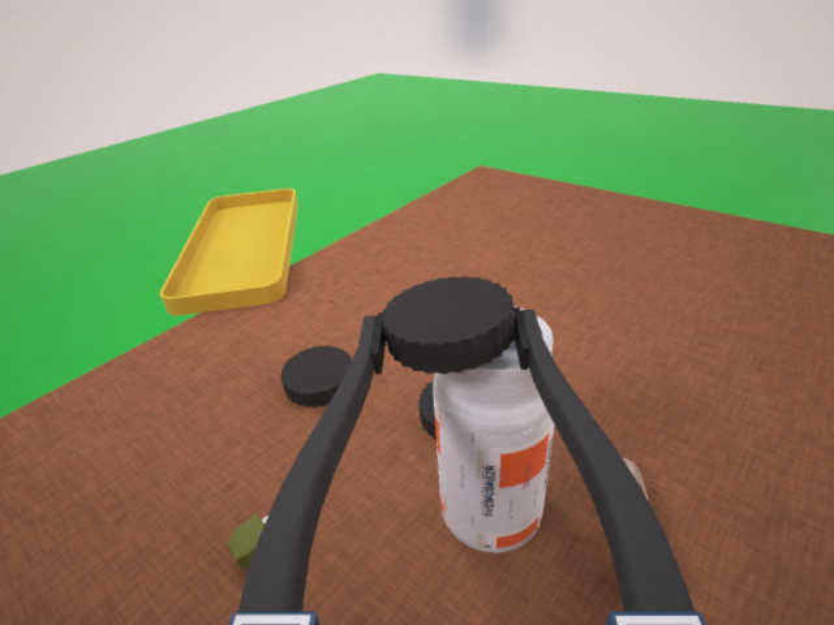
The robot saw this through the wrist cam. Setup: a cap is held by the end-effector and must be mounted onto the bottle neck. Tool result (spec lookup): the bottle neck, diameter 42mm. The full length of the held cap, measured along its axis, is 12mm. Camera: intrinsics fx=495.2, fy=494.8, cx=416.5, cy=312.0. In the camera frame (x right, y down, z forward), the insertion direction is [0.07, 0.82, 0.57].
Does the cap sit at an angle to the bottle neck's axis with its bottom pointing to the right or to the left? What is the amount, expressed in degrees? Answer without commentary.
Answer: 6° right
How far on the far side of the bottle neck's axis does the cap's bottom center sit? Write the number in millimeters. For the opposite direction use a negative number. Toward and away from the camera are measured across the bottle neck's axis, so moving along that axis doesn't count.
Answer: -4.6
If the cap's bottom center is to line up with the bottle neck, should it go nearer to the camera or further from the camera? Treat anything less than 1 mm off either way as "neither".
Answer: further
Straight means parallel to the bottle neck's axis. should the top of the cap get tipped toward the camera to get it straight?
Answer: yes
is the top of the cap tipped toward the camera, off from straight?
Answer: no
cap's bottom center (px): (450, 334)
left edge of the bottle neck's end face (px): (443, 333)
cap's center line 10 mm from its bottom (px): (447, 311)
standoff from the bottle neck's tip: 3.2 mm
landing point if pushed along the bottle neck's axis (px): (450, 341)
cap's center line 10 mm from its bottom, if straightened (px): (449, 312)
